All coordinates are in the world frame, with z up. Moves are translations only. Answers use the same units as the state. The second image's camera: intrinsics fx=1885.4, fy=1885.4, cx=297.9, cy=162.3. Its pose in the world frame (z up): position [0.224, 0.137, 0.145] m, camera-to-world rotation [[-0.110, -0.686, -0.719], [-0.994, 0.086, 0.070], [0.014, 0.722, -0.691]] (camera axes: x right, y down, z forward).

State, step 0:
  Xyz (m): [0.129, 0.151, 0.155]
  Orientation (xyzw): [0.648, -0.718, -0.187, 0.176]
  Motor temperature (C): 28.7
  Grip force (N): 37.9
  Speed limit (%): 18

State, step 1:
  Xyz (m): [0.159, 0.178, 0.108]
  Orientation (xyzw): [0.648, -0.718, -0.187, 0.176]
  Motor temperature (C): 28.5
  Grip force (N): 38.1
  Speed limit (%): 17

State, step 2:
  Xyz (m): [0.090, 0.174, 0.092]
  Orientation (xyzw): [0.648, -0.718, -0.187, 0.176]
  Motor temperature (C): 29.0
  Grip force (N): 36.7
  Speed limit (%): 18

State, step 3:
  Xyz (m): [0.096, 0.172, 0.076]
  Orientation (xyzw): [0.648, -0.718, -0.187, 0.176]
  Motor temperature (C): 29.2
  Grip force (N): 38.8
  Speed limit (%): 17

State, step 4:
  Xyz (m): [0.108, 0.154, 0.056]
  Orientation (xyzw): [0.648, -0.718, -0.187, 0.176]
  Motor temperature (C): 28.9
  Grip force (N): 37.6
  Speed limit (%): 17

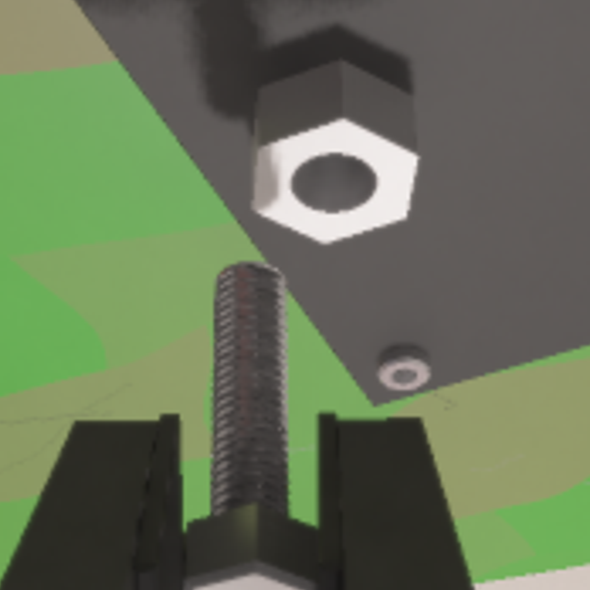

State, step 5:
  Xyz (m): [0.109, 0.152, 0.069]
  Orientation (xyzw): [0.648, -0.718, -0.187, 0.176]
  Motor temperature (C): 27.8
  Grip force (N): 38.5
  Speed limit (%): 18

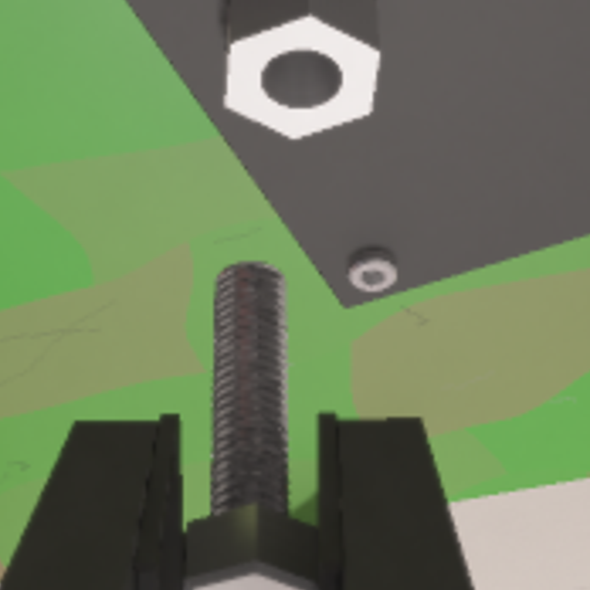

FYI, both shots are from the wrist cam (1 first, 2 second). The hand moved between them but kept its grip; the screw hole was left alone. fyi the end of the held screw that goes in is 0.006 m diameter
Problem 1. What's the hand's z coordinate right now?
0.069 m
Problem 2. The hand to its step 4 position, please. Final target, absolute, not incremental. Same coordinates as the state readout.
[0.108, 0.154, 0.056]
